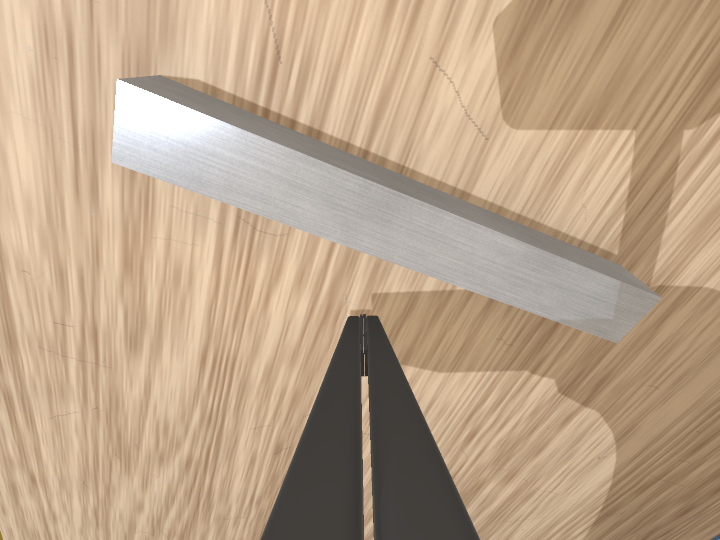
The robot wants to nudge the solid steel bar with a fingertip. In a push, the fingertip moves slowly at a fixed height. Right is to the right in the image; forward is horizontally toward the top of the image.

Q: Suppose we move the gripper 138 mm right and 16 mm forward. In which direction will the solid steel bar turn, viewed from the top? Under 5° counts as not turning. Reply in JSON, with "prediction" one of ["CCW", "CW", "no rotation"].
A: {"prediction": "CCW"}

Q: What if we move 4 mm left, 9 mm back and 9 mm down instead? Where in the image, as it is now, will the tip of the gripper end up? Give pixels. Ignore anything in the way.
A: (354, 329)
